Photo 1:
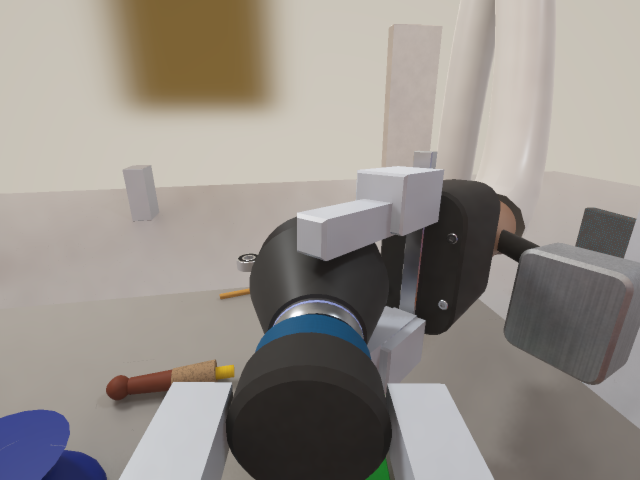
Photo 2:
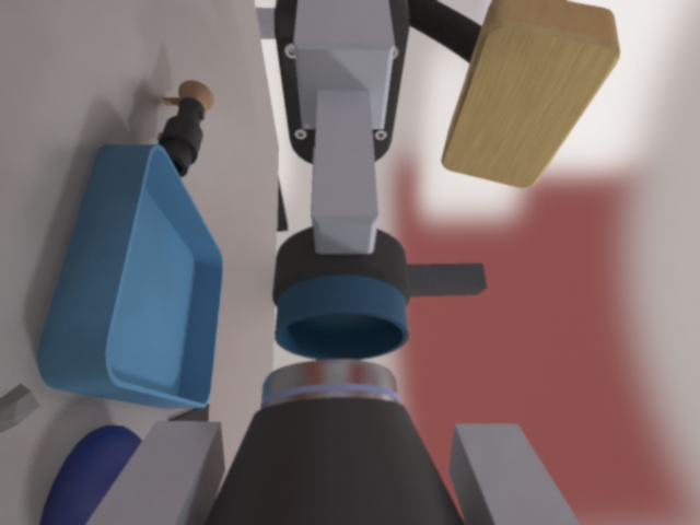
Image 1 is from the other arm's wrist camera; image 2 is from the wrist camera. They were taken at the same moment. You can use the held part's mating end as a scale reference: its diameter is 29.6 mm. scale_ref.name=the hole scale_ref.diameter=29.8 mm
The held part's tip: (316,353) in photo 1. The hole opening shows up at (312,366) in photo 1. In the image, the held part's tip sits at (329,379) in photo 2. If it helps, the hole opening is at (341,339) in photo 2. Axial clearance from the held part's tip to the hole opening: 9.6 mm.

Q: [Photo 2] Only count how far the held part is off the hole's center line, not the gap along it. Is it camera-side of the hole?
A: Yes.
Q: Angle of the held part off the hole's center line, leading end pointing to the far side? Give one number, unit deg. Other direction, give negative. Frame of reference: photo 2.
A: 0
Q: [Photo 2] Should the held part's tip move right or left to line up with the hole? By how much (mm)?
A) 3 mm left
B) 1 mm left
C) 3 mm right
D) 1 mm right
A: C
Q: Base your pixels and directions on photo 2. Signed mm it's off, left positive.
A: 3 mm
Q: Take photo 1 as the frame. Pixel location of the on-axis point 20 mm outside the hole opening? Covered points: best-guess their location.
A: (315,326)
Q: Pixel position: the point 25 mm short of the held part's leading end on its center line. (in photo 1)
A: (318,309)
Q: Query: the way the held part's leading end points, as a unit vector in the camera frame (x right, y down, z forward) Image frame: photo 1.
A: [-0.02, 0.34, -0.94]
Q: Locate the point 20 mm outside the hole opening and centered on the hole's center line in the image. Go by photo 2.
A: (342,429)
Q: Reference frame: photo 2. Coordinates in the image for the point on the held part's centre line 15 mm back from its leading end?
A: (331,453)
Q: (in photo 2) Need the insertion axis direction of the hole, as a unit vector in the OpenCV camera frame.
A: [-0.02, -0.84, 0.54]
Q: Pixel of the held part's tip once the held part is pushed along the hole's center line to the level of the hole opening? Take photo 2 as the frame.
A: (330,338)
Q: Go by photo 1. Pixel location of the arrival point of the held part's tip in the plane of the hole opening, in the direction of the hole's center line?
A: (315,375)
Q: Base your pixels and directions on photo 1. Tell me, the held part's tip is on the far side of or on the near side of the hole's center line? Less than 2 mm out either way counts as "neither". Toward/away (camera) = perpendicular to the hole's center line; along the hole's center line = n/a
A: far side
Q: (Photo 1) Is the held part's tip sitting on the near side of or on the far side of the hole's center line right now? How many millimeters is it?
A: 3 mm to the far side
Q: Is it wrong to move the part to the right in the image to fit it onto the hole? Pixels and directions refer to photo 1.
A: Yes
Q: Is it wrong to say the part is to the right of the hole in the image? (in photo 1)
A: No
